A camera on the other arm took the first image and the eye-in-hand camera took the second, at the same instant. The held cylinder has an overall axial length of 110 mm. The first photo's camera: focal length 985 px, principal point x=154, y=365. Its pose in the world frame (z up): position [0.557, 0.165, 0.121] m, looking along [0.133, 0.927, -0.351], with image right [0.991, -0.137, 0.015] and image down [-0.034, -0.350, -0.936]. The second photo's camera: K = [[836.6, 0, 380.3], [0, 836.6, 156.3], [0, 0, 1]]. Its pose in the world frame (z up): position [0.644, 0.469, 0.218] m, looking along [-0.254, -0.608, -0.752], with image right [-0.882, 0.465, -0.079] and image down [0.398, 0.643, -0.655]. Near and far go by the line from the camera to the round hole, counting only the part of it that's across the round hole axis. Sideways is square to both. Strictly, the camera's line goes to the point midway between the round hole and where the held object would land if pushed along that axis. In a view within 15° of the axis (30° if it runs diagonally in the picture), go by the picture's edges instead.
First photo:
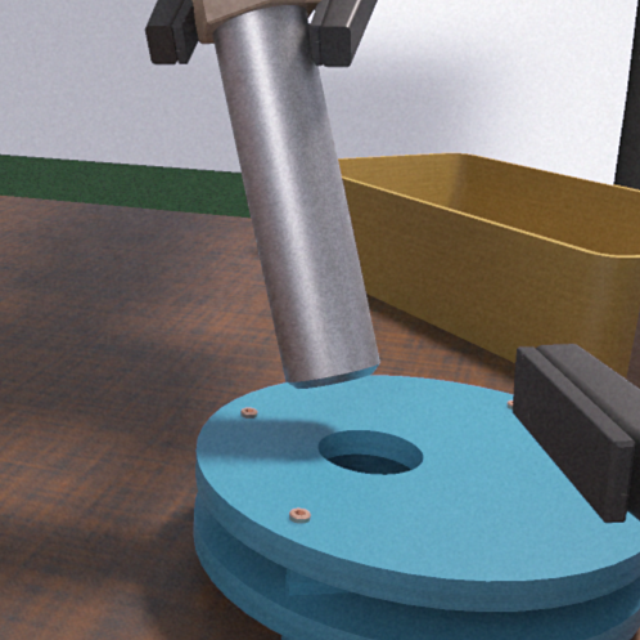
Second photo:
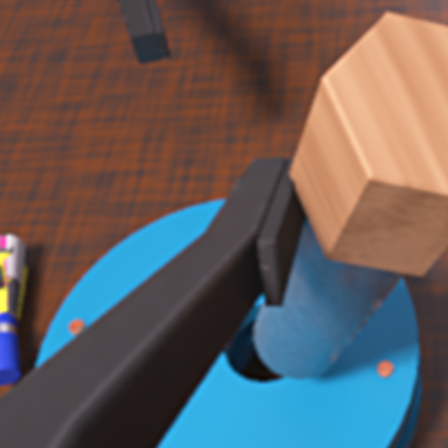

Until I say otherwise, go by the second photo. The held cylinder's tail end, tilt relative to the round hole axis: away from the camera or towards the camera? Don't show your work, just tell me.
towards
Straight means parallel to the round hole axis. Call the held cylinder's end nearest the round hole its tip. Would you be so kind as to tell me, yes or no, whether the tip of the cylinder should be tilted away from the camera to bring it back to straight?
No
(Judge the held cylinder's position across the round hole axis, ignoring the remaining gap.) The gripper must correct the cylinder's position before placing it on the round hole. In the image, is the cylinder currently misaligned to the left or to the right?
To the right
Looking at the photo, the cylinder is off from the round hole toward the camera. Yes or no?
Yes
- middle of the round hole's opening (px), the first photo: x=370, y=451
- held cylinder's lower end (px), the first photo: x=334, y=380
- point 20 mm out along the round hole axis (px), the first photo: x=378, y=366
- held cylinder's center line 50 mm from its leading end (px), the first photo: x=288, y=163
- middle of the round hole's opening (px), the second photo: x=268, y=341
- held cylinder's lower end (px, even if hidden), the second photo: x=298, y=336
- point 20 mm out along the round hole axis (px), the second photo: x=253, y=300
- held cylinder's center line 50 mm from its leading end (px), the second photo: x=340, y=263
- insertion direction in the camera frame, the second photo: [0.08, 0.65, 0.75]
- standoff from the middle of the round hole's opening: 13.0 mm
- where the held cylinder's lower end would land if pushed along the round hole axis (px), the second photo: x=306, y=361
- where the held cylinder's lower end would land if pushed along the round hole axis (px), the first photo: x=329, y=433
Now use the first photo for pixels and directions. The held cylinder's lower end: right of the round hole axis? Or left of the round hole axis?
left
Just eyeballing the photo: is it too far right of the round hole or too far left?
It's too far left.
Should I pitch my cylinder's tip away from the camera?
Yes.
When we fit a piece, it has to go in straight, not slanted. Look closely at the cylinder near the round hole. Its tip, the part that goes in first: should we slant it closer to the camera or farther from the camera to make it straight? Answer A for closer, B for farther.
B
